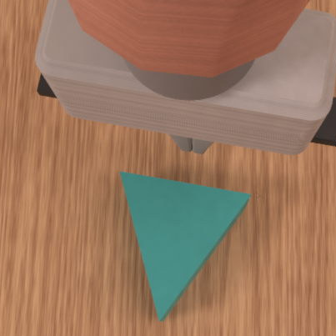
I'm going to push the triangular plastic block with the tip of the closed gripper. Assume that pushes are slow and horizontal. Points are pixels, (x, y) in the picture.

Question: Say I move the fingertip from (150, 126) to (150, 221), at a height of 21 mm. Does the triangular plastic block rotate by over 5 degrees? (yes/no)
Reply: yes
